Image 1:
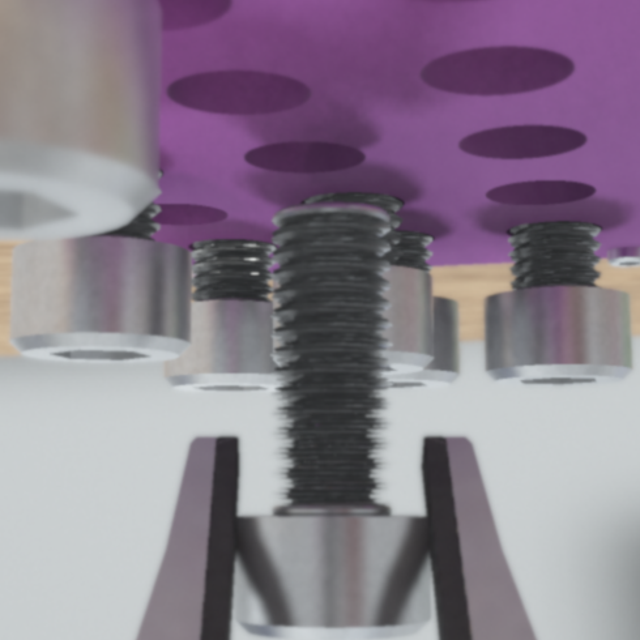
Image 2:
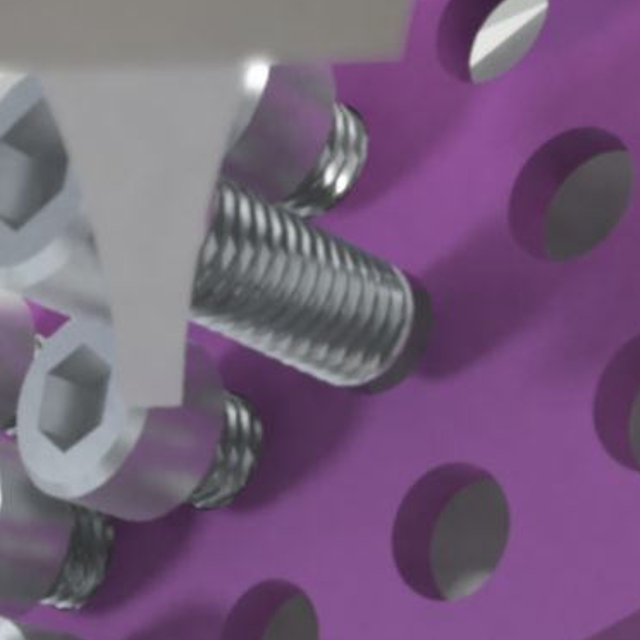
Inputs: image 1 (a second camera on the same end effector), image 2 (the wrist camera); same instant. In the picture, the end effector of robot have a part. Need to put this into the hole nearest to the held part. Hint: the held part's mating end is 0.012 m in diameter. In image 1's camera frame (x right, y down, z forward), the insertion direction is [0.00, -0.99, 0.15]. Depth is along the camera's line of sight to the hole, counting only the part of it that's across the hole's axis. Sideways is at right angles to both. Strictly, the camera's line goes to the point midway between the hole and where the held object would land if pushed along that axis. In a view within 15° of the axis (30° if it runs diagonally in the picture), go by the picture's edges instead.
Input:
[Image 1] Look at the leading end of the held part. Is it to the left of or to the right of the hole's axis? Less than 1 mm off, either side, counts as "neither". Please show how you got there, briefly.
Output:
Leading end at x=330, y=214, hole at x=304, y=157
Gap along the axis ≈ 6.5 mm
Pushed straight in, it lands at x=330, y=149
Its miss has a component of 26.0 px to the right
Scale that way ≈ 9.97 px/mm
Offset = 26.0 / 9.97 = 2.6 mm
Final answer: right

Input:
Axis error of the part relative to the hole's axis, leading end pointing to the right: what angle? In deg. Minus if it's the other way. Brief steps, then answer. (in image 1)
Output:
Leading end at x=330, y=214
30 mm back along its center line: x=331, y=523
If it were straight, that would be at x=332, y=523
The difference has a component of 0.1 px to the left
At about 10.53 px/mm, that's 0.1 / 10.53 = 0.0 mm
Its rear end leans asin(0.0 / 30) = 0° that way
Final answer: 0

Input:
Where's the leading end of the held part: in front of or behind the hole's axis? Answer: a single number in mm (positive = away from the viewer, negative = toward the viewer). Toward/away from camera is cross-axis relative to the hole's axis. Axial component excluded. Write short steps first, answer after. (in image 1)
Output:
Image 1: leading end at x=330, y=214, hole at x=304, y=157
Image 2: leading end at x=363, y=324, hole at x=379, y=331
Let g be the gap along the axis, d the offset away from image 1's camera, and s the offset to the right in image 1
s ≈ 2.6 mm
In image 1 it looks 5.5 mm out along the axis: 0.97 g + 0.26 d = 5.5
In image 2 it looks 0.0 mm across the axis (down is positive): 0.64 d + 0.77 s = 0.0
Solving: g = 6.5 mm, d = -3.1 mm
Final answer: -3.1
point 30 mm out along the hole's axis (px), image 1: x=304, y=455
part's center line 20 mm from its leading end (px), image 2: x=211, y=251
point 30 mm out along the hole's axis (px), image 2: x=153, y=224
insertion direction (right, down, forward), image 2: [0.73, 0.26, 0.64]
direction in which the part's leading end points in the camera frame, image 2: [0.73, 0.26, 0.64]
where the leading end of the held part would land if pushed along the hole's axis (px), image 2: x=408, y=346
